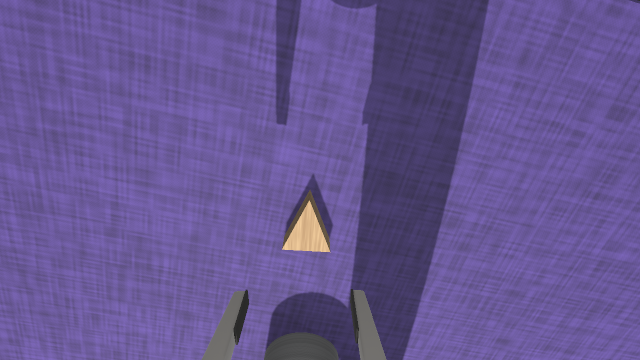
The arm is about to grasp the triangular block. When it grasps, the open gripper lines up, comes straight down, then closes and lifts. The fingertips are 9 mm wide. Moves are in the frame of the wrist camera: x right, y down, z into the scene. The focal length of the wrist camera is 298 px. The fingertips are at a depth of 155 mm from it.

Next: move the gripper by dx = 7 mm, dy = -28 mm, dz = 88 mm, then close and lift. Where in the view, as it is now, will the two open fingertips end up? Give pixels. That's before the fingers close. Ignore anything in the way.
(282, 219) and (347, 219)

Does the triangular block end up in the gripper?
Yes.
